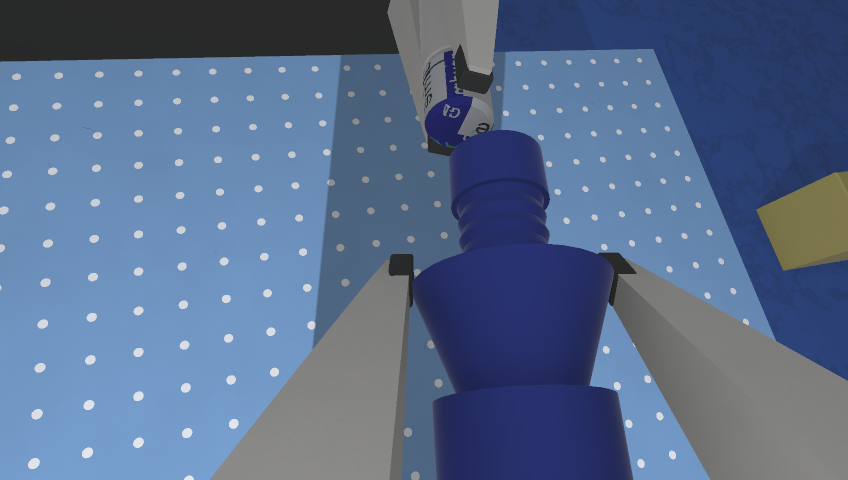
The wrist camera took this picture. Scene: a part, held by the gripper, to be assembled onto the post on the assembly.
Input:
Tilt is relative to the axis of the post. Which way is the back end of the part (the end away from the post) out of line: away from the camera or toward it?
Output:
Away from the camera
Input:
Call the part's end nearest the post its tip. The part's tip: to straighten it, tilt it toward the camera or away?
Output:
Away, by 5°.
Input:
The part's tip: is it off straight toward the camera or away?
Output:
Toward, by 5°.
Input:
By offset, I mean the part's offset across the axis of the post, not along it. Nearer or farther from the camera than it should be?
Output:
farther
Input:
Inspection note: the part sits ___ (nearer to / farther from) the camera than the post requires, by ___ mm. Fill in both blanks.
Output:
Farther from, 7.6 mm
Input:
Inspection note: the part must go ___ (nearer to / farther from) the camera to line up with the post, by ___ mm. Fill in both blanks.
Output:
Nearer to, 7.6 mm
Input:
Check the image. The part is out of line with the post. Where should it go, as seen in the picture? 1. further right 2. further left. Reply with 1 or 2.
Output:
2
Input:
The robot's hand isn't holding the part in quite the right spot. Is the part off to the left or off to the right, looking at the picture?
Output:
It's off to the right.
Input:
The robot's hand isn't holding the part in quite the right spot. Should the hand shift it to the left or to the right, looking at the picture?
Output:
It should shift it to the left.
